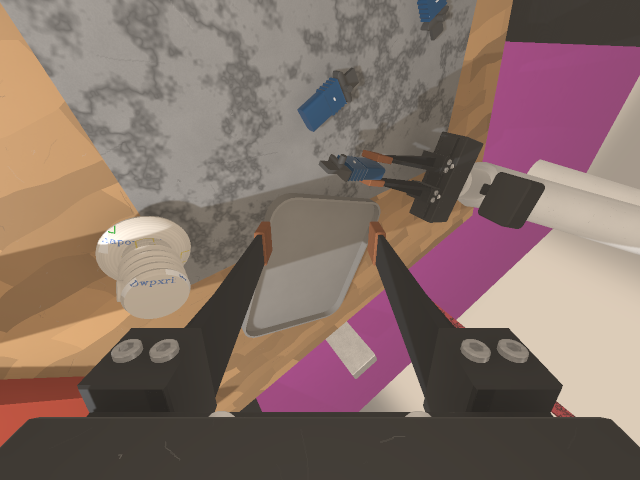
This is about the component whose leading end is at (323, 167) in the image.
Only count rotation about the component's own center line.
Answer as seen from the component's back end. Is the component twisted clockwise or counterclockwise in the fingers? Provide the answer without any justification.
Counterclockwise
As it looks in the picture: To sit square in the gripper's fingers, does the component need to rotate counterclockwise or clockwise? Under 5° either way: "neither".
Counterclockwise
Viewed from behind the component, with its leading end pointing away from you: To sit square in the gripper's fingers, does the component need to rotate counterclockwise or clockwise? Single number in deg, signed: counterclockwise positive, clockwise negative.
-15
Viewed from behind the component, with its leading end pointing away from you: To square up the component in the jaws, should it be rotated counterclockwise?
No
